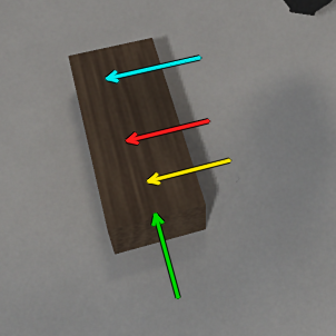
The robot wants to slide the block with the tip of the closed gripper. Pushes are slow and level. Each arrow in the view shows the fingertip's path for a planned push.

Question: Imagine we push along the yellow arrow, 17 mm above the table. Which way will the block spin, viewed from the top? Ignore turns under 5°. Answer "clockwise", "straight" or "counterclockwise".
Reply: clockwise
